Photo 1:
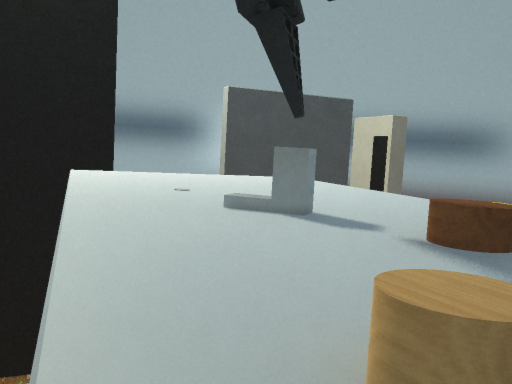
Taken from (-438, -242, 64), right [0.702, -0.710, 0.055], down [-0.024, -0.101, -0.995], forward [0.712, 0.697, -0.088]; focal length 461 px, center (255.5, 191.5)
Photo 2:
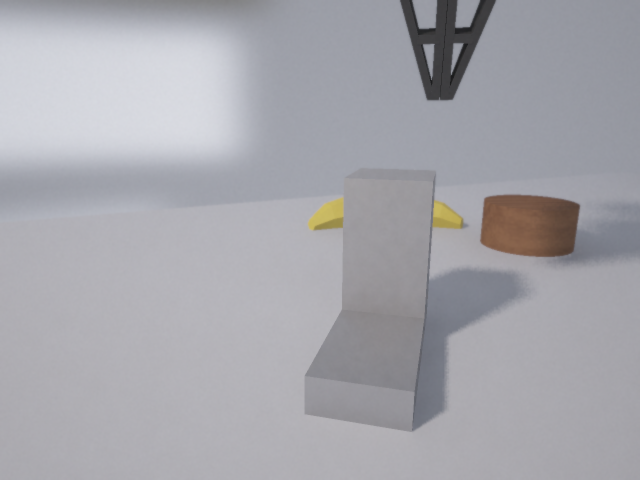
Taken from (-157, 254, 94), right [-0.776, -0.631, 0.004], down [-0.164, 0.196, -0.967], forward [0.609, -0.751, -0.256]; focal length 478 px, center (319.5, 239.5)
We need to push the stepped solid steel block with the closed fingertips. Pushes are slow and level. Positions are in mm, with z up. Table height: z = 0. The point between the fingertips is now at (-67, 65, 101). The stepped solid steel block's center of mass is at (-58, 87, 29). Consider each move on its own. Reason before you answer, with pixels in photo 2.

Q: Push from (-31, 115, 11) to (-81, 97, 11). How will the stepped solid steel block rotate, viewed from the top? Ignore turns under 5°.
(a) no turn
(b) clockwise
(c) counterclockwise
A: Center of mass: (386, 274)
Path: (294, 316) to (421, 336)
Looking along the push, its line passes 17 mm right of the center of mass.
Pushing on the right turns it counterclockwise.
Answer: c

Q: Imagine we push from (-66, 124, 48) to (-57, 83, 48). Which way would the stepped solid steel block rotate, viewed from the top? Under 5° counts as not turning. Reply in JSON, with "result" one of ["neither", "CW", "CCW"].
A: Center of mass: (386, 274)
Path: (353, 252) to (391, 227)
The line of the push goes through the center of mass.
That leaves almost no lever to turn it.
Answer: {"result": "neither"}
